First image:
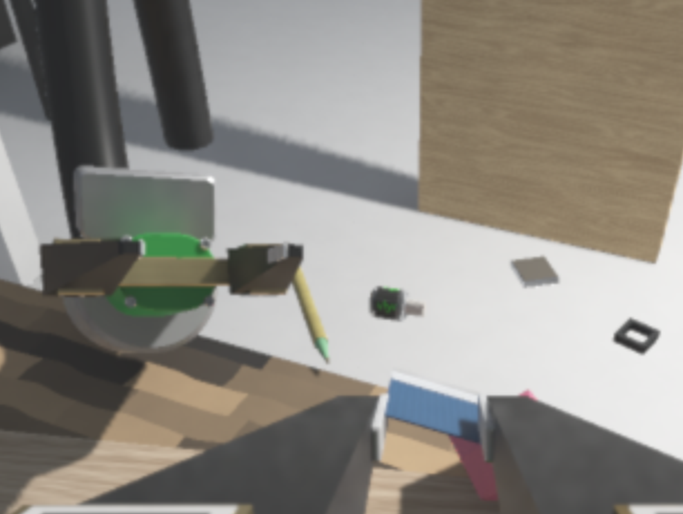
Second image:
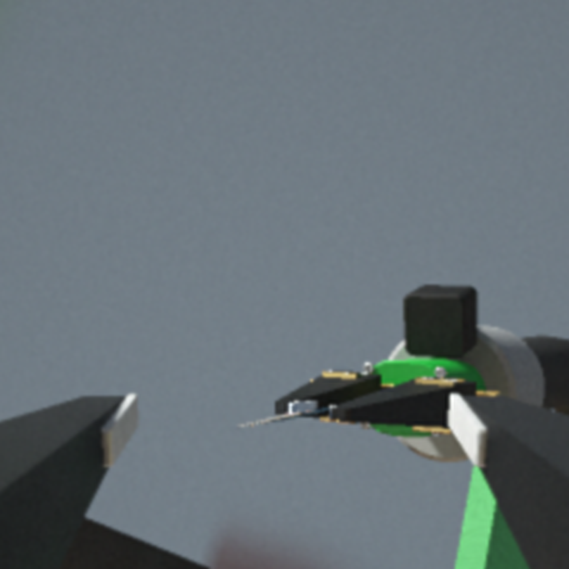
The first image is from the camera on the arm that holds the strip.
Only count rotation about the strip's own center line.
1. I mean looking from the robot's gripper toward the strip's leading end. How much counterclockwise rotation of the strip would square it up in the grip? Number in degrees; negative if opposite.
17
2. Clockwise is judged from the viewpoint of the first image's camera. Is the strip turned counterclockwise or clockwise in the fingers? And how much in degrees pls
clockwise, 17°
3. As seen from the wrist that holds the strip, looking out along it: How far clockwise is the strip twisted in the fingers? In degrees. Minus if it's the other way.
17
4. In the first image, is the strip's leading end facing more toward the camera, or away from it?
away
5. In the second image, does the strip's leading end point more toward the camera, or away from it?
toward
